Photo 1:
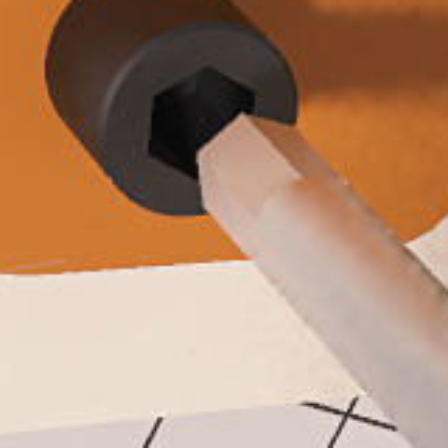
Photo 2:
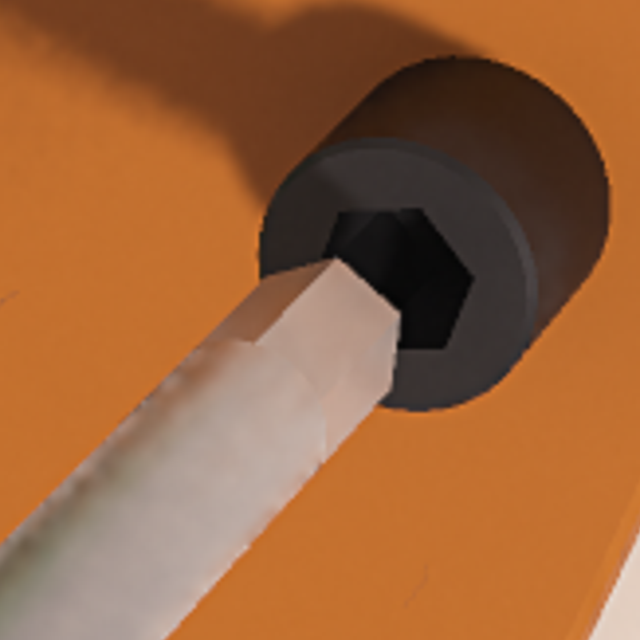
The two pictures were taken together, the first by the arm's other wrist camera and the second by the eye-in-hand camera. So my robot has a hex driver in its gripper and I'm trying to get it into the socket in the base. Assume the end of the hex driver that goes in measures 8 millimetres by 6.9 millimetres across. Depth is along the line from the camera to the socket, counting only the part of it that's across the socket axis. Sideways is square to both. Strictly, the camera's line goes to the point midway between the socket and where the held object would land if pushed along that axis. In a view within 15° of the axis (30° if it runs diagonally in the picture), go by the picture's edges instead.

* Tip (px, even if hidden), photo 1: [245, 163]
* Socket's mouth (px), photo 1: [201, 123]
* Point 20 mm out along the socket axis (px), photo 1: [322, 259]
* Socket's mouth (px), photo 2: [392, 280]
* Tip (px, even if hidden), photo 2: [332, 328]
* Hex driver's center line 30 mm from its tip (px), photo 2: [53, 623]
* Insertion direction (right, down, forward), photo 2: [0.50, -0.54, 0.68]
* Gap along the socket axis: 0.0062 m
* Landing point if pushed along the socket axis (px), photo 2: [381, 274]
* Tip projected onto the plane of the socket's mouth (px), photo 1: [210, 123]
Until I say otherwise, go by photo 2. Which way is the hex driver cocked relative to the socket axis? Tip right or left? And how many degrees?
Right, 0.5 degrees
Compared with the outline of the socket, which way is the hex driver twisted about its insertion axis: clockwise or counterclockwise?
It's twisted counterclockwise.
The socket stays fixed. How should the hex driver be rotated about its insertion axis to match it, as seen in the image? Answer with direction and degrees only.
clockwise 12.8 degrees
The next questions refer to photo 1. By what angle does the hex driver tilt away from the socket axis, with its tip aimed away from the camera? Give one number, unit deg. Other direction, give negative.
-0.4
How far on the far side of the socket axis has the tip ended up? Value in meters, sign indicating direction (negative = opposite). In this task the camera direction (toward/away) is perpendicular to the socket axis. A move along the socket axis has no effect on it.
0.0004
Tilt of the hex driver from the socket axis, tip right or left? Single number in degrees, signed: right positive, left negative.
-0.3
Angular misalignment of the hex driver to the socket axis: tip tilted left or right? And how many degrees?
Left, 0.3 degrees
